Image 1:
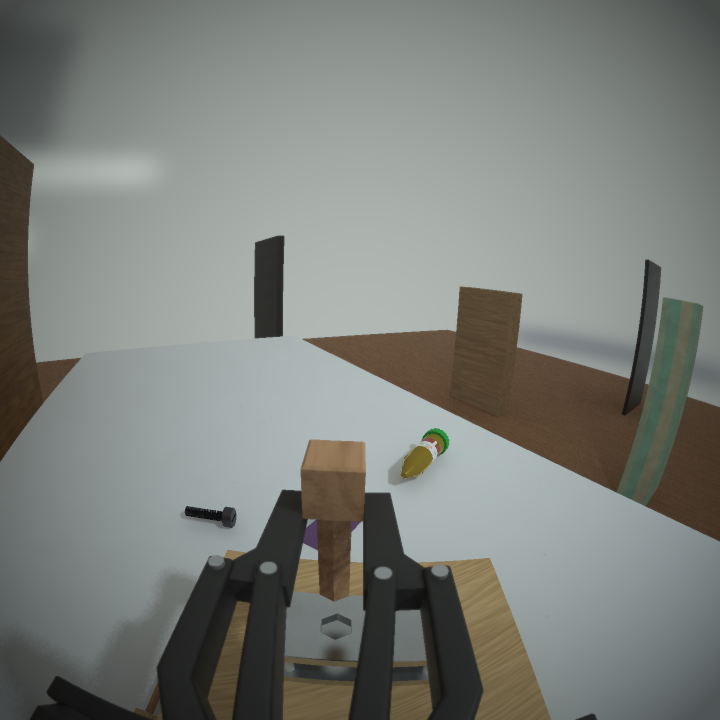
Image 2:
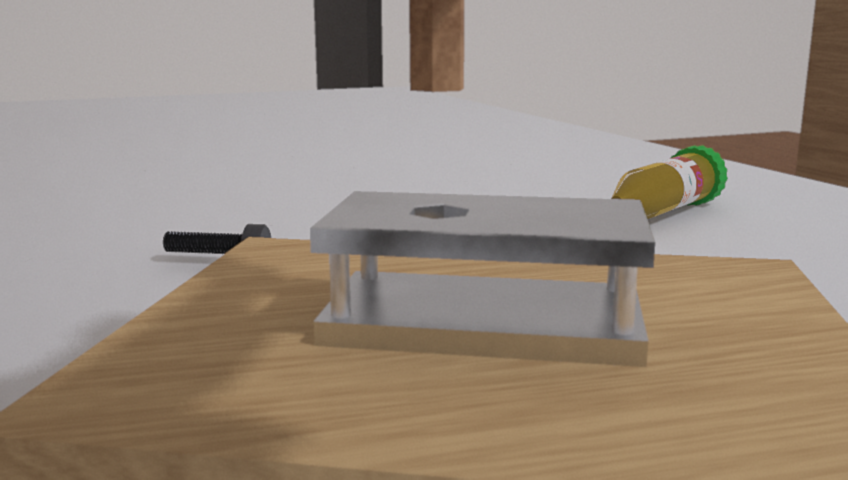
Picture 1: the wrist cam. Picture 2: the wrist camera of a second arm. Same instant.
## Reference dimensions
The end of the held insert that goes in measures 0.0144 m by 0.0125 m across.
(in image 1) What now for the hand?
It's lined up and straight, so push it straight in.
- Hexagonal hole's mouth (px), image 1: (336, 626)
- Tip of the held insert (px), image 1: (334, 589)
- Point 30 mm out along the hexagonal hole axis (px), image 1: (335, 590)
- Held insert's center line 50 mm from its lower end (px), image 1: (334, 501)
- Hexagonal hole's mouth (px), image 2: (439, 211)
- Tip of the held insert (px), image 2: (437, 89)
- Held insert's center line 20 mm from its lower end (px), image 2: (437, 5)
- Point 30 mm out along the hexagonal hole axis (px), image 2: (439, 93)
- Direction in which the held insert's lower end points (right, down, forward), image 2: [0.01, 0.97, 0.26]
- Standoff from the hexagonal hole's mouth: 30.9 mm
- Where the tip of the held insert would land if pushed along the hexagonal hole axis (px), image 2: (437, 211)
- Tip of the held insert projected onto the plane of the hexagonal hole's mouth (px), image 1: (335, 626)
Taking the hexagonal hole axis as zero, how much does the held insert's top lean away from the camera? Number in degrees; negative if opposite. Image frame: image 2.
0
